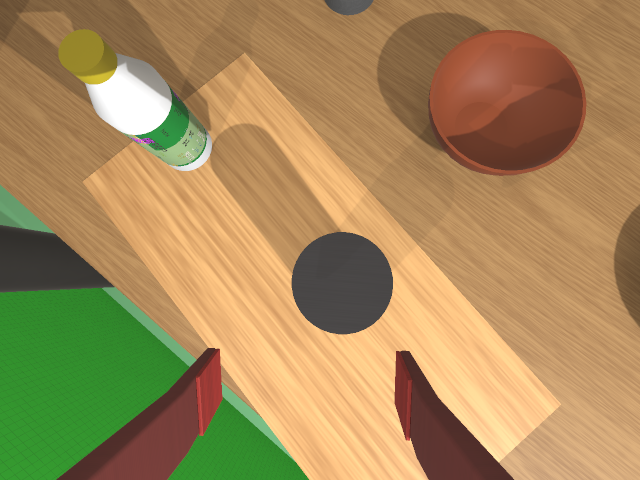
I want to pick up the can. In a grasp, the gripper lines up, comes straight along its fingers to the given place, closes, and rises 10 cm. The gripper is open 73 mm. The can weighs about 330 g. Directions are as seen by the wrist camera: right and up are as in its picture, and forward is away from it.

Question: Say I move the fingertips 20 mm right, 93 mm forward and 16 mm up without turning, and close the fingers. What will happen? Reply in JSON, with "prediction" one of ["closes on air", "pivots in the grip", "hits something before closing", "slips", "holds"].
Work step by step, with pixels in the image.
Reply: Open fingertips: (289, 296) and (391, 297)
Their height above the table: 99 mm
Way in: clear.
The fingers overlap it by 26 mm from their tips.
Width at the pads: 65 mm
Once gripped, the pads press on it head-on.
Weight: about 330 g
Center of mass: (339, 281)
The pads can hold that.
Answer: {"prediction": "holds"}

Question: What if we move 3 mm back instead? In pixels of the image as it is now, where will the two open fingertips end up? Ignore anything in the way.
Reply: (219, 377) and (396, 380)

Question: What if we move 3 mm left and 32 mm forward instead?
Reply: (235, 348) and (375, 350)
